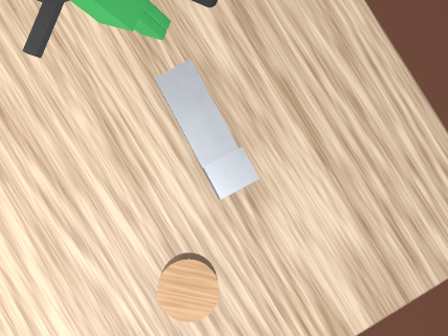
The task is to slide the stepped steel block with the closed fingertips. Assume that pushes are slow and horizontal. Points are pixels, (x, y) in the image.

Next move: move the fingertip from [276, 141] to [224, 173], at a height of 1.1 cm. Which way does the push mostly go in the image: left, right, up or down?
left

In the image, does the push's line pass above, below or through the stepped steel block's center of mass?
Below it

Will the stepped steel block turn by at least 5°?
Yes
